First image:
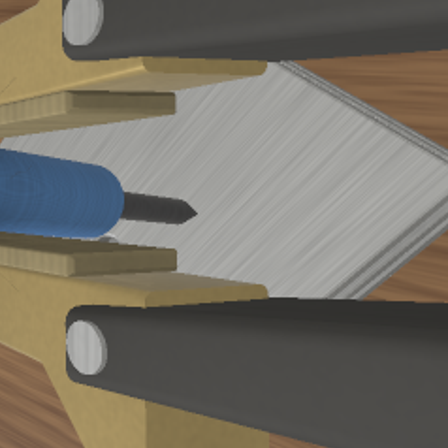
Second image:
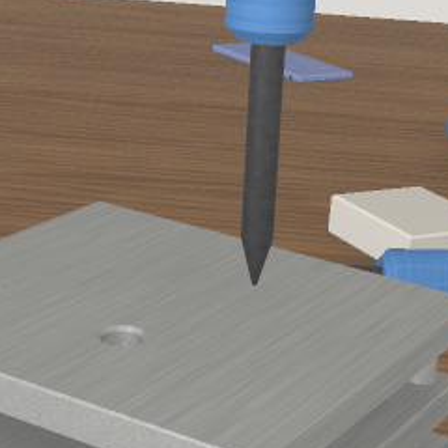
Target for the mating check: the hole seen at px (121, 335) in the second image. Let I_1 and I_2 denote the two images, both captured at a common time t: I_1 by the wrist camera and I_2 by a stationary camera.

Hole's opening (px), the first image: (106,249)
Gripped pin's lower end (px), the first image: (195,213)
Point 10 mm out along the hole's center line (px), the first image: (83,250)
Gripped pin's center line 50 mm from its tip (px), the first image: (51,197)
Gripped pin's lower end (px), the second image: (254,284)
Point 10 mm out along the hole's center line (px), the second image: (124,272)
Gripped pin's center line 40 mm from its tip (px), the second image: (269,22)
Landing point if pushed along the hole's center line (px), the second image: (251,313)
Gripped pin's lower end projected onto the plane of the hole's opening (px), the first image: (206,213)
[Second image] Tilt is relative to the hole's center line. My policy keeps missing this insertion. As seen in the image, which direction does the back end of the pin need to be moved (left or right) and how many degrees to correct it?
Right, 1.6 degrees
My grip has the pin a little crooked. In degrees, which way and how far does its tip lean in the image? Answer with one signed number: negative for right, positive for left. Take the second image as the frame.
-1.6°
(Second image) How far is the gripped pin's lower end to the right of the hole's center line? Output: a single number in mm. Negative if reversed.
19.6
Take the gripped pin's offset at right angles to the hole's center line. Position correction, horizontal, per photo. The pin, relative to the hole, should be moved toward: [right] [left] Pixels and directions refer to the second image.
Left
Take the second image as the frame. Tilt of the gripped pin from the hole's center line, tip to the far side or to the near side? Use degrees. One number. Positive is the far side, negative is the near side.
-2.7
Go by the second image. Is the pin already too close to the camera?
No
